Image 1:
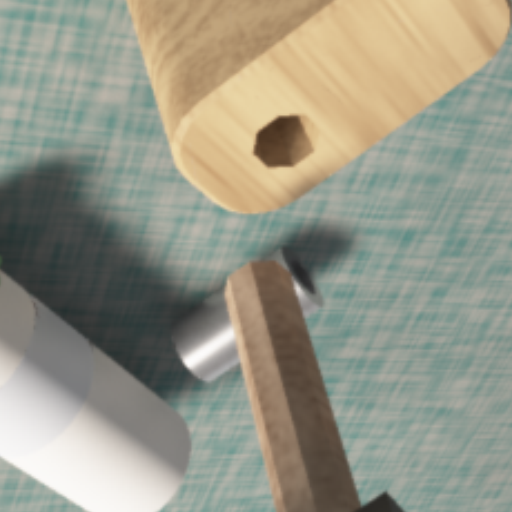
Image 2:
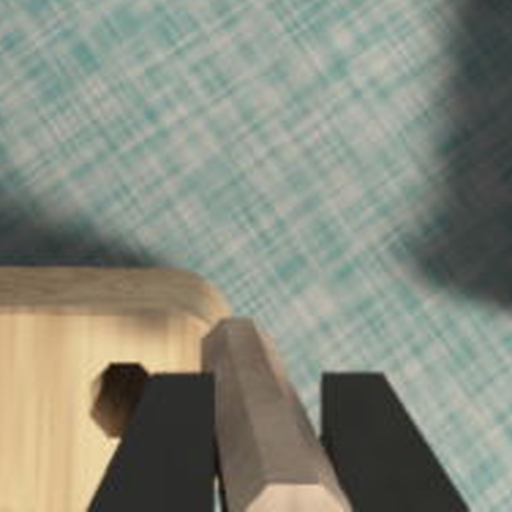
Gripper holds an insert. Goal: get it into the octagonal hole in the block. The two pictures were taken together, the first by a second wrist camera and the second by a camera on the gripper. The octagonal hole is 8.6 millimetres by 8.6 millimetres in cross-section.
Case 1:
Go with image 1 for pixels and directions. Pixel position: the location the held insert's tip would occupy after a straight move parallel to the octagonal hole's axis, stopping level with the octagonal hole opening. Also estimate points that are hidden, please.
(237, 225)

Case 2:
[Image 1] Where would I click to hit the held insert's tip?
(257, 283)

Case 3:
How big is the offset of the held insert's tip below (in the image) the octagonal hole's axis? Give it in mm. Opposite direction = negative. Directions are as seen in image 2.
-6.9

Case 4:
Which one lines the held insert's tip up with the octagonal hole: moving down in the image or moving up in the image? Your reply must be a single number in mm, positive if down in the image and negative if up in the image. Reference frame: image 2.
6.9

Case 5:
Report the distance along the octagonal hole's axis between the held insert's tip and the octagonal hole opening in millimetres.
11.0 mm

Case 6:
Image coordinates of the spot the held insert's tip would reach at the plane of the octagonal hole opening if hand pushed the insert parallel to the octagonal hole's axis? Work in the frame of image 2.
(235, 339)

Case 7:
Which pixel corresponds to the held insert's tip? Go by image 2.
(236, 355)

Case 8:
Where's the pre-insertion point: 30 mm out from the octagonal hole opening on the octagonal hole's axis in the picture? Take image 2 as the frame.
(101, 466)

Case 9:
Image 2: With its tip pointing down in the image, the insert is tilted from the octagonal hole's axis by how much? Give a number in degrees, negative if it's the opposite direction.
-1

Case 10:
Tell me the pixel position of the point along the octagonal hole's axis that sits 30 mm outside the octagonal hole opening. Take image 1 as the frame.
(360, 311)

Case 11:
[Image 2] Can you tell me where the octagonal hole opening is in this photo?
(124, 400)

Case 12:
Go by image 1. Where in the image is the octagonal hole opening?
(286, 141)

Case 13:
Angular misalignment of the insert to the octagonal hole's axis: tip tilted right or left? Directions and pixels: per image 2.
Left

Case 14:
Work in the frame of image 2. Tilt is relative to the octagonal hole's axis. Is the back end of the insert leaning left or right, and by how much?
Right, 3°

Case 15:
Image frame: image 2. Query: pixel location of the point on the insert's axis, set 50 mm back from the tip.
(275, 487)

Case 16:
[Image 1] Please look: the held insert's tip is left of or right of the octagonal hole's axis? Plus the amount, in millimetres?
Left, 10.0 mm

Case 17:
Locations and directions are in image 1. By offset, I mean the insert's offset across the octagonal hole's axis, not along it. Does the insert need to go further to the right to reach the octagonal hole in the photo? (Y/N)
Y
